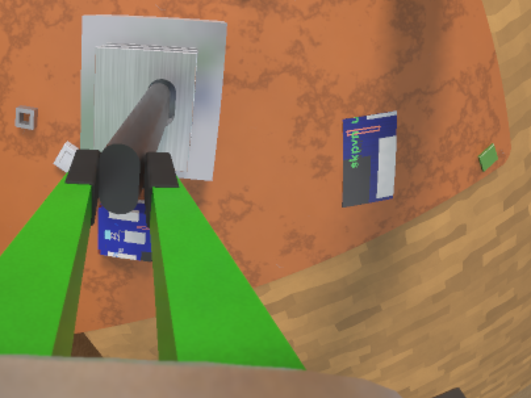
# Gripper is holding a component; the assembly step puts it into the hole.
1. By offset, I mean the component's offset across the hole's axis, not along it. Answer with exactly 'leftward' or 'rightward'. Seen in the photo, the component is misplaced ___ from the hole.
leftward
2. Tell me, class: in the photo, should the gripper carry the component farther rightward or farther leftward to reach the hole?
It should carry it farther rightward.
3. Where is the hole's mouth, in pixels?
(161, 103)
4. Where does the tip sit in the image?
(158, 104)
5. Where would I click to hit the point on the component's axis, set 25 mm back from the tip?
(152, 115)
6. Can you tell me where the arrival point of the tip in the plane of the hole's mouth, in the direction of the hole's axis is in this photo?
(158, 103)
